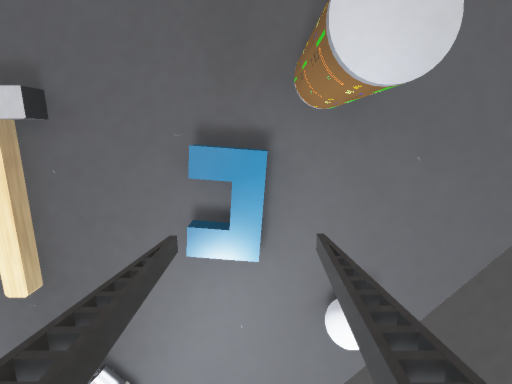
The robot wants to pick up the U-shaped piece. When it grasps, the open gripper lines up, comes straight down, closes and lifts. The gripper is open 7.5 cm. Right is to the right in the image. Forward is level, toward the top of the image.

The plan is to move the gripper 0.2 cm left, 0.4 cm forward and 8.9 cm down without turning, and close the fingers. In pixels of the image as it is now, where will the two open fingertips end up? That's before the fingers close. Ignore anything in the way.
[206, 198] and [295, 197]

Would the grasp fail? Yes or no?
Yes

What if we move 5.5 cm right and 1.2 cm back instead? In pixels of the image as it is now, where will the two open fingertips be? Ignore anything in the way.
[279, 265] and [418, 263]

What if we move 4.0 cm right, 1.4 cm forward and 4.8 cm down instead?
[253, 198] and [362, 196]

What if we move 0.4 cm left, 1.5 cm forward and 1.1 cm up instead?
[162, 223] and [314, 221]

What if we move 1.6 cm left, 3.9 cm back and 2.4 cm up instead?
[134, 336] and [288, 336]

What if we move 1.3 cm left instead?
[153, 243] and [291, 241]

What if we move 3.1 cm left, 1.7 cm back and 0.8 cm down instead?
[130, 266] and [258, 265]

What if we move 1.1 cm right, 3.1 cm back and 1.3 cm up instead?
[194, 310] and [339, 309]

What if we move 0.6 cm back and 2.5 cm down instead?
[189, 237] and [308, 236]
